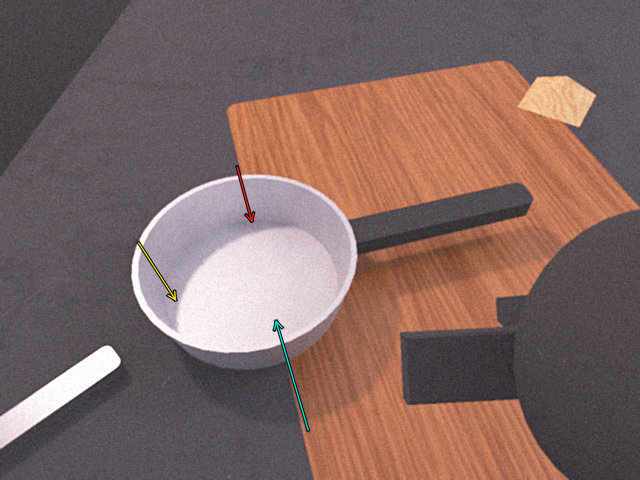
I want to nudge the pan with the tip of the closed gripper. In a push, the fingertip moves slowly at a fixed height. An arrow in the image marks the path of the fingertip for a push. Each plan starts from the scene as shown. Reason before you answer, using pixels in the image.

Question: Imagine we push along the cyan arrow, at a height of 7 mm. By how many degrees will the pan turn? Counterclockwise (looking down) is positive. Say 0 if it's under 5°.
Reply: Center of mass: (265, 271)
Path: (308, 430) to (276, 321)
Looking along the push, its line passes 2 mm left of the center of mass.
That leaves almost no lever to turn it.
Answer: 0

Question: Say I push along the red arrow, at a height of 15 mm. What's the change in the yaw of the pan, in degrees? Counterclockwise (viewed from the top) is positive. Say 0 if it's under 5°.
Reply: Center of mass: (265, 271)
Path: (237, 166) to (251, 221)
The line of the push goes through the center of mass.
That leaves almost no lever to turn it.
Answer: 0
